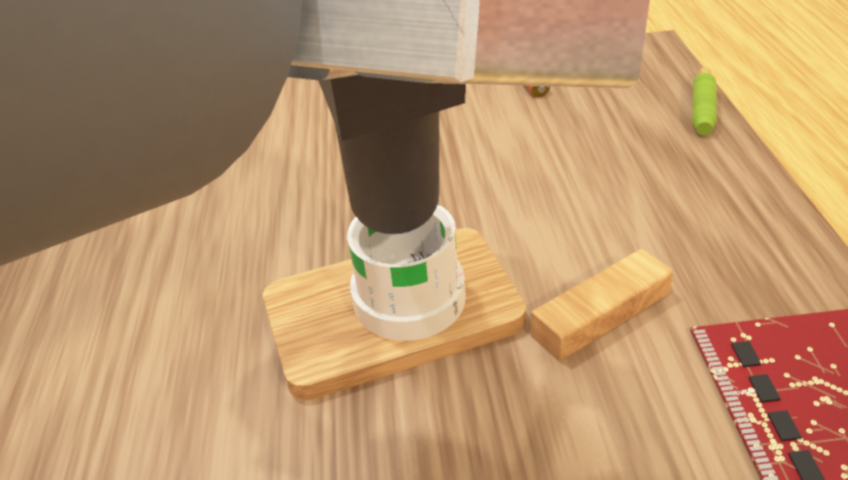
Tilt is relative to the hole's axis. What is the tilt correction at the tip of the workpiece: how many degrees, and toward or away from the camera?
22° toward the camera

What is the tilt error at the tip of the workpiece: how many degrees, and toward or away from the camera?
22° away from the camera

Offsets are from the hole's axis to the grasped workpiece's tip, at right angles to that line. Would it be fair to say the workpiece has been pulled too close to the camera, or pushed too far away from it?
pulled

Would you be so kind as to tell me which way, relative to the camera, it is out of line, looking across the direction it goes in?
Toward the camera

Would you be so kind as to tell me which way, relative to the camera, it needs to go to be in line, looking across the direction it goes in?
Away from the camera

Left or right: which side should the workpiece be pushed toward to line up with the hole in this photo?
right

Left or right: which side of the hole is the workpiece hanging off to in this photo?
left
